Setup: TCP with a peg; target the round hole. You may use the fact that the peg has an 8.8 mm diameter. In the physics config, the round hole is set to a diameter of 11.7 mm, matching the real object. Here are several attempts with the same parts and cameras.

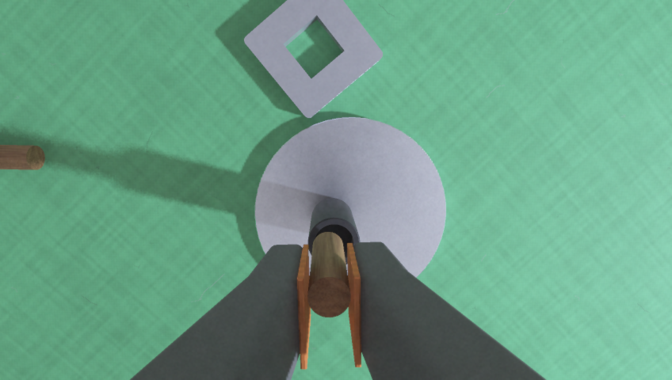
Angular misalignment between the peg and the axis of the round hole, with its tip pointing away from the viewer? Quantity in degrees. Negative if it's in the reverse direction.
0.0
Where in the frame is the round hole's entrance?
(334,243)
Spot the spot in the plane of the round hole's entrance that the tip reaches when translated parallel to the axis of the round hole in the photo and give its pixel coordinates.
(327,243)

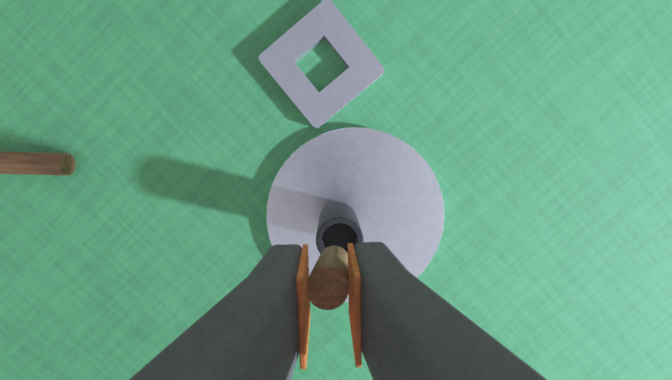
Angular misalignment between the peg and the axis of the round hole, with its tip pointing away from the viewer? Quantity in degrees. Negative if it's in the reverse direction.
8.6
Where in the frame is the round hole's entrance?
(339,240)
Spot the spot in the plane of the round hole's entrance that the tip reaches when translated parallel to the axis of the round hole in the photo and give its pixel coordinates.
(333,247)

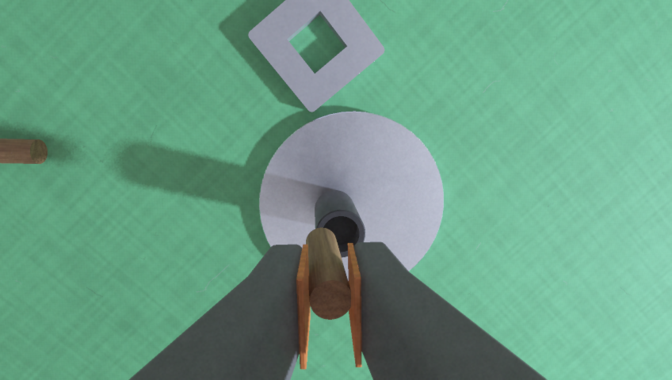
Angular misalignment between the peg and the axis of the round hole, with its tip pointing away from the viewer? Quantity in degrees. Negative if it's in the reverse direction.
-2.1
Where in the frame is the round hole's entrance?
(340,234)
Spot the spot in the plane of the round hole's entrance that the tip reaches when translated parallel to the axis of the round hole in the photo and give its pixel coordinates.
(320,234)

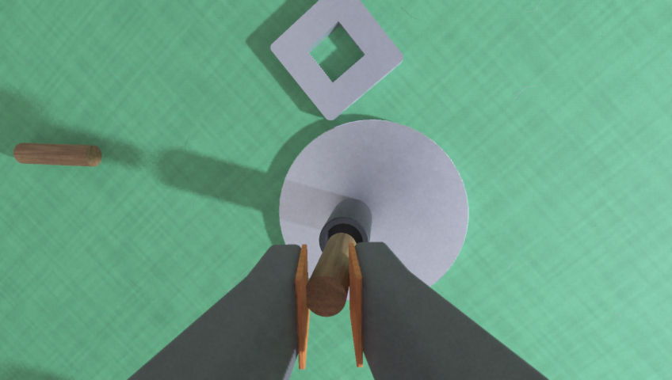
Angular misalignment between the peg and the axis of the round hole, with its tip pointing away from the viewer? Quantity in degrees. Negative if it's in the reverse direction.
0.4
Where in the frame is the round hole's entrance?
(343,241)
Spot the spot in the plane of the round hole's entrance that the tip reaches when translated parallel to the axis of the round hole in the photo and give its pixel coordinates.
(343,241)

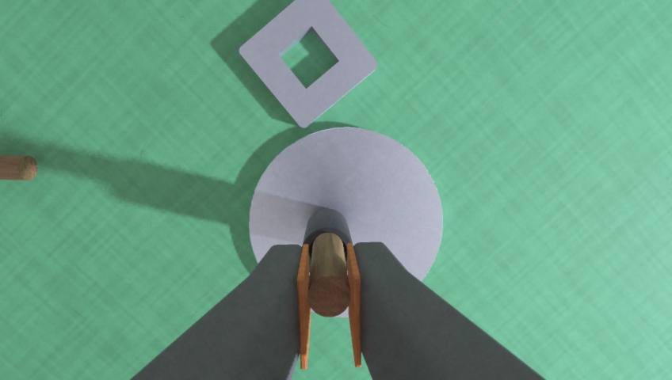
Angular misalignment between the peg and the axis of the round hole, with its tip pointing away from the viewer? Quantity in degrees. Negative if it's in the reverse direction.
-1.5
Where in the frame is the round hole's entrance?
(327,253)
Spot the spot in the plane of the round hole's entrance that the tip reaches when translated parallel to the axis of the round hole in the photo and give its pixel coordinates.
(328,247)

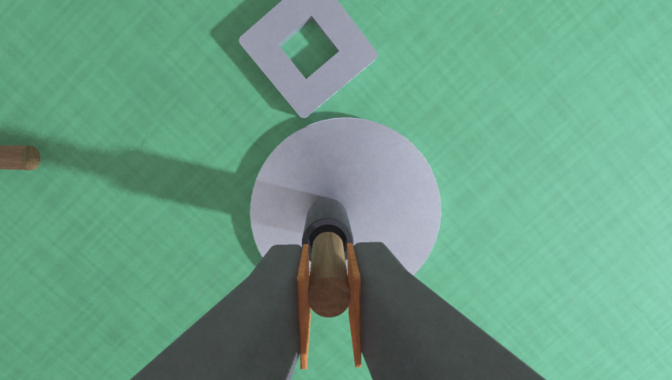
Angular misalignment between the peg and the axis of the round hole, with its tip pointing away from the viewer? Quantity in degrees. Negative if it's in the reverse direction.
0.0
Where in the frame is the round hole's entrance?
(327,243)
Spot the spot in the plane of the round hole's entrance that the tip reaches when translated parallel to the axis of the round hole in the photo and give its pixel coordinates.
(327,243)

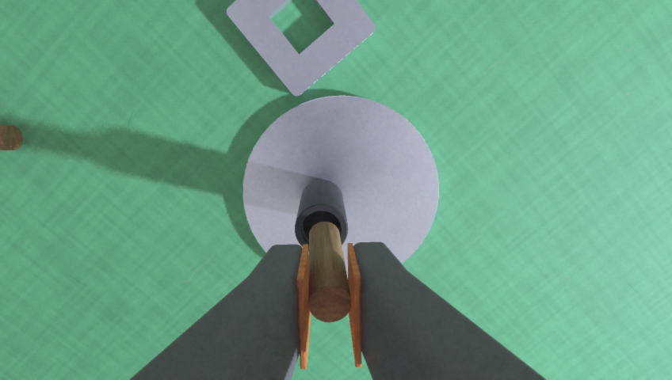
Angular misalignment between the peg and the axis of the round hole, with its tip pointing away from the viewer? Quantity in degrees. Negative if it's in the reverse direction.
-3.5
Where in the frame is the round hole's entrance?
(321,229)
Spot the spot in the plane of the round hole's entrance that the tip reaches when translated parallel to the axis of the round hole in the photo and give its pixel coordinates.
(324,234)

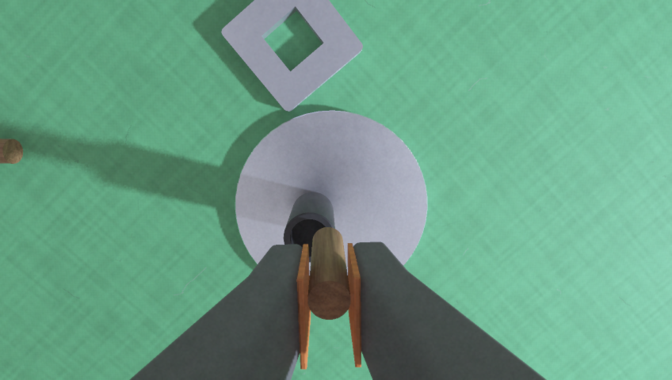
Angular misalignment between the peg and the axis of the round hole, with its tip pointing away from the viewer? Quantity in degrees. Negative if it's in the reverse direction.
-2.5
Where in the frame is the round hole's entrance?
(309,238)
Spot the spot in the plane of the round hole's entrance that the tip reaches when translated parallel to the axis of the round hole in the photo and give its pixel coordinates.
(327,238)
